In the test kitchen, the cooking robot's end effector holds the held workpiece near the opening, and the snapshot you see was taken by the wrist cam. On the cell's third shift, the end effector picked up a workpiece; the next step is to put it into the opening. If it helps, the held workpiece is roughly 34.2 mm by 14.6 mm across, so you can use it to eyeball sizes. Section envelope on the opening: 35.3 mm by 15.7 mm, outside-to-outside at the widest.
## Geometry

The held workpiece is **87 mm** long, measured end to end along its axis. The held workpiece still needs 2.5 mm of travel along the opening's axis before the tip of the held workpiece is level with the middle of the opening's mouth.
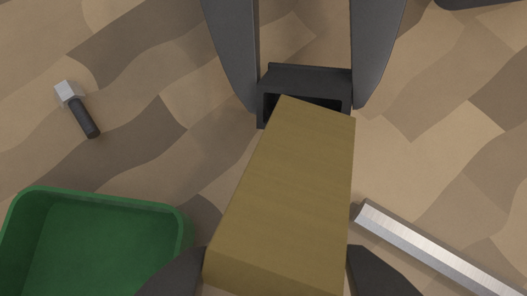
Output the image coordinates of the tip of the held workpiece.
[313, 119]
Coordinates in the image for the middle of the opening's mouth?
[300, 112]
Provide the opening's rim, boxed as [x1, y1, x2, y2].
[262, 92, 342, 132]
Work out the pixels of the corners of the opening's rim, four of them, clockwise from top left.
[263, 92], [342, 100], [338, 132], [262, 123]
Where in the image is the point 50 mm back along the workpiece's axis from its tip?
[293, 192]
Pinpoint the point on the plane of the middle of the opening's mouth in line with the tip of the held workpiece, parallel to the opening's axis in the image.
[314, 117]
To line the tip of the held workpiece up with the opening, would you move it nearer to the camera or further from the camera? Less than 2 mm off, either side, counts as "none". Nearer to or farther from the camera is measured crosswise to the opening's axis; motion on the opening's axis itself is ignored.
none
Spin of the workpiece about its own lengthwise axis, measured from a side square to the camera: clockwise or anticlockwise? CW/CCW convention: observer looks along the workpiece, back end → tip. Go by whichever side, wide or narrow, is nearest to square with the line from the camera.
clockwise
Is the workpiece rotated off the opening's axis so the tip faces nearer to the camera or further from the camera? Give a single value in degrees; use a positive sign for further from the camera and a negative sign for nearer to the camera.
-4.4
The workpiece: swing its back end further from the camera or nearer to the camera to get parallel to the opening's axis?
nearer
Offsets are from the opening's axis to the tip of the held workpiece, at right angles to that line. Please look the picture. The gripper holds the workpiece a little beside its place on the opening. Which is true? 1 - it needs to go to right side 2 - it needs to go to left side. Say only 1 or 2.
2
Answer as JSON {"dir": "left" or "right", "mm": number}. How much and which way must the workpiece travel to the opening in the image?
{"dir": "left", "mm": 6}
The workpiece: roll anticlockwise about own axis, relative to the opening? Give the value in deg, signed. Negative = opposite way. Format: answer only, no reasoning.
-13.1
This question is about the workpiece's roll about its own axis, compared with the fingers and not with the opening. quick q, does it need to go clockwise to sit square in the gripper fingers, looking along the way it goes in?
no
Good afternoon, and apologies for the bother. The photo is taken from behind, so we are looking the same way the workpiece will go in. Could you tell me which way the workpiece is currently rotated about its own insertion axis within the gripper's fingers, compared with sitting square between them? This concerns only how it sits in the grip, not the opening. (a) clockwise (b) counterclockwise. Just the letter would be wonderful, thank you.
a
